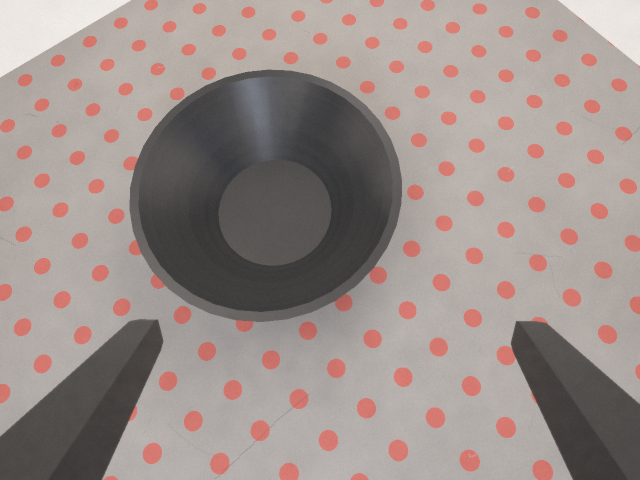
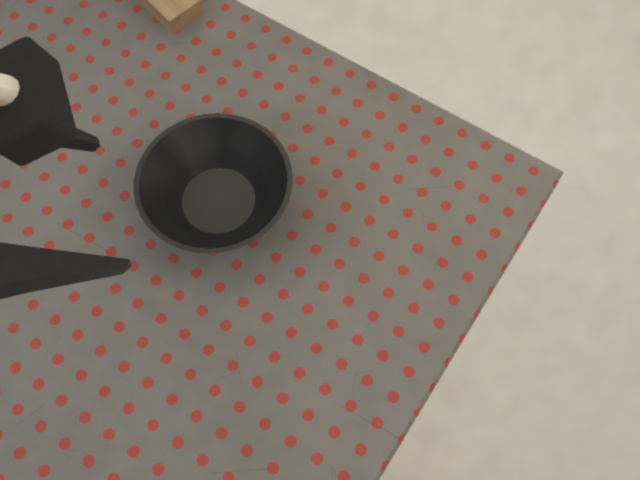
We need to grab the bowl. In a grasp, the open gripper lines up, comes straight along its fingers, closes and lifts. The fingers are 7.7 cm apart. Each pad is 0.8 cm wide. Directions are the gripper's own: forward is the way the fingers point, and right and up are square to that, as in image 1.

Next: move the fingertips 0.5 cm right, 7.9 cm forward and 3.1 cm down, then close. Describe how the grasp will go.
A finger hits the bowl on the way in.

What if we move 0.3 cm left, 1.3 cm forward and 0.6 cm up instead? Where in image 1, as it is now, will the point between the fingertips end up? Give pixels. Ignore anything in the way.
(321, 275)
